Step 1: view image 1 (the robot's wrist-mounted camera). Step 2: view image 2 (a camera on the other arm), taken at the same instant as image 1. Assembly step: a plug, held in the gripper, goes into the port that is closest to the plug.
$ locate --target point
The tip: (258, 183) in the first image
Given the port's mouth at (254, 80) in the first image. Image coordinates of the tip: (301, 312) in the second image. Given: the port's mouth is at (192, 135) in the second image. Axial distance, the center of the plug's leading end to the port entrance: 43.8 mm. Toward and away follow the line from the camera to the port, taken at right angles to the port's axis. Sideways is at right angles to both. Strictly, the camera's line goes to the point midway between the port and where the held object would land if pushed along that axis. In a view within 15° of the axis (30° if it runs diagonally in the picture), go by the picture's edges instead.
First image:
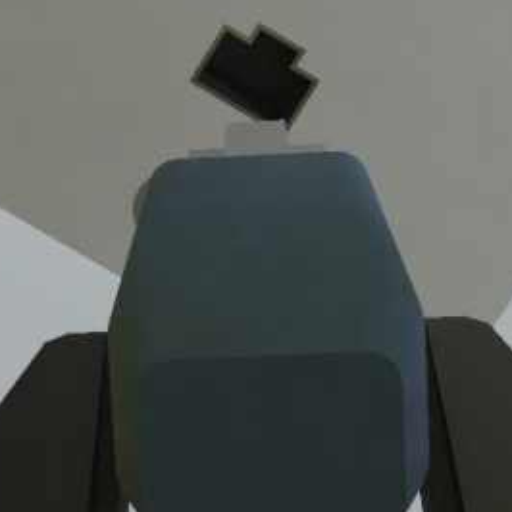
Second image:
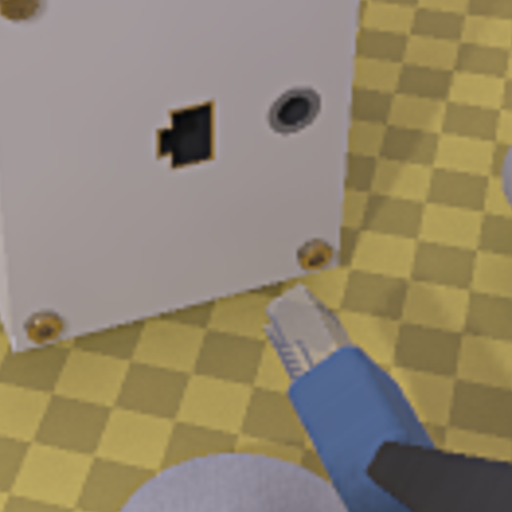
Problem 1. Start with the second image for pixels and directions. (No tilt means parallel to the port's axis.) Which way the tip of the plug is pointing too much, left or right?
It points too much to the right.
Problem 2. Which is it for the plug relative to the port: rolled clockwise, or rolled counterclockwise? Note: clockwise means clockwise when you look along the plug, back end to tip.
Counterclockwise
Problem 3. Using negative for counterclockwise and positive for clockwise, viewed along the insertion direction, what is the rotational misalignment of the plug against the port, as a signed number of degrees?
-34°
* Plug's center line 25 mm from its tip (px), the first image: (262, 272)
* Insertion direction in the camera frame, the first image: [0.02, -0.17, 0.99]
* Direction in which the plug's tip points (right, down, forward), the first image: [0.02, -0.13, 0.99]
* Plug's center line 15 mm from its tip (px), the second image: (342, 387)
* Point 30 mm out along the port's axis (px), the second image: (263, 251)
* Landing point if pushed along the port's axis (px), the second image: (191, 135)
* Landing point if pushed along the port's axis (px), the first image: (255, 81)
